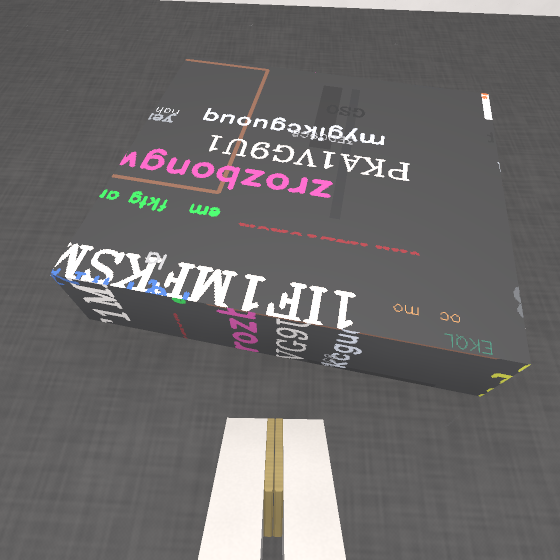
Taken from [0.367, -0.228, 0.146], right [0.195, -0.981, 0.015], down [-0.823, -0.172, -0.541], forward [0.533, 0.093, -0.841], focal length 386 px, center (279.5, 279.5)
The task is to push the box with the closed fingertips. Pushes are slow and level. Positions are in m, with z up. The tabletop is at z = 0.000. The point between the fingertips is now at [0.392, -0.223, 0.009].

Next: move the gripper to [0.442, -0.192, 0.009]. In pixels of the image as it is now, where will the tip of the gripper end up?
[224, 295]

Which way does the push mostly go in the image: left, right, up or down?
up

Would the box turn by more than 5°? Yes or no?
Yes
